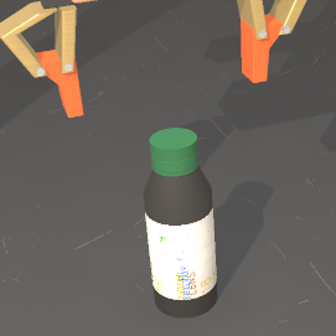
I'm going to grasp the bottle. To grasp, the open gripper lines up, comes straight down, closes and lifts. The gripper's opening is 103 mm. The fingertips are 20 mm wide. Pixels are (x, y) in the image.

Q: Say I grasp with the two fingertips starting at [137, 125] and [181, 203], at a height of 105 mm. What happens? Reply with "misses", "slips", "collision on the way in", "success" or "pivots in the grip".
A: success
